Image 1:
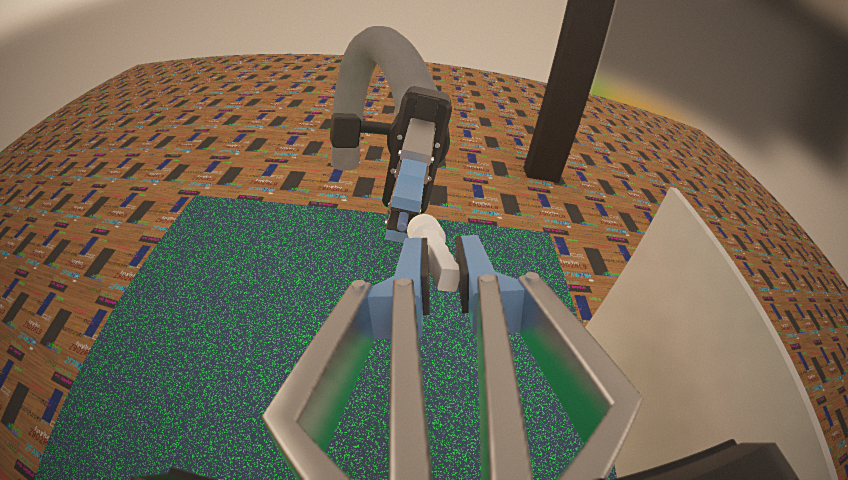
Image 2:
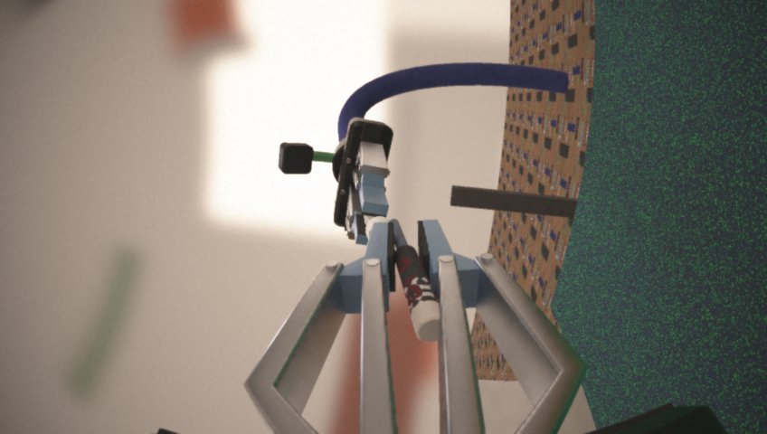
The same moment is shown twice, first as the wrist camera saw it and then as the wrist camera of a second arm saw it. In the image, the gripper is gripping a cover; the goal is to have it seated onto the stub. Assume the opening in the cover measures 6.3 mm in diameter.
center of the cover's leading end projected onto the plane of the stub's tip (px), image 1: (423, 223)
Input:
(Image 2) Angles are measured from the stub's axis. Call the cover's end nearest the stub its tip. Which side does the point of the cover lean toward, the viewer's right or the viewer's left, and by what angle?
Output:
The viewer's right, 6°
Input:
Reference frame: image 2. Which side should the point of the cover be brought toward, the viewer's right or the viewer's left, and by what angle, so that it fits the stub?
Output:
The viewer's left, 6°
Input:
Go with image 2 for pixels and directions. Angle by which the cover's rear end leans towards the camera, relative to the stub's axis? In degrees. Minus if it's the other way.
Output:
-9
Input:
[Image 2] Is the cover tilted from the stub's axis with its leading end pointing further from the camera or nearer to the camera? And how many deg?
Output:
nearer, 9°
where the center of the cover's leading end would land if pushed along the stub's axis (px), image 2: (385, 242)
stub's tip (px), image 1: (401, 227)
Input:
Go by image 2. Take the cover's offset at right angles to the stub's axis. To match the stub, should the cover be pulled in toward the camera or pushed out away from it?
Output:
Pulled in
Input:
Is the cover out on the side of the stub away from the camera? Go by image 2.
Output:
Yes
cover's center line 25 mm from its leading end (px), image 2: (377, 226)
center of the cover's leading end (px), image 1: (423, 229)
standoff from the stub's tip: 8.7 mm
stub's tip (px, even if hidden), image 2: (393, 222)
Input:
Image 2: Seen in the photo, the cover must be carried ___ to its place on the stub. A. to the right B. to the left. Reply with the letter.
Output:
A
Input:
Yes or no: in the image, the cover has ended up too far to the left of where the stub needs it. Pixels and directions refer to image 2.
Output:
Yes
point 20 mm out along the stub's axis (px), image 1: (399, 241)
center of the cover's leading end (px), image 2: (383, 236)
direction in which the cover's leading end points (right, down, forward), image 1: [-0.18, -0.37, 0.91]
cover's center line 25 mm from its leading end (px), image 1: (432, 247)
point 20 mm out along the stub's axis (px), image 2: (388, 210)
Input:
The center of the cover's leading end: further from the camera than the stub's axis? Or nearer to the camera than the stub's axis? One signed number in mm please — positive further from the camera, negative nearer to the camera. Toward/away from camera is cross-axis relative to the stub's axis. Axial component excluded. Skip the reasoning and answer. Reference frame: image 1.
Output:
-3.8
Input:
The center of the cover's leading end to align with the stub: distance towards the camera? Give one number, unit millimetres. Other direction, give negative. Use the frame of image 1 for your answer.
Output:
-3.8
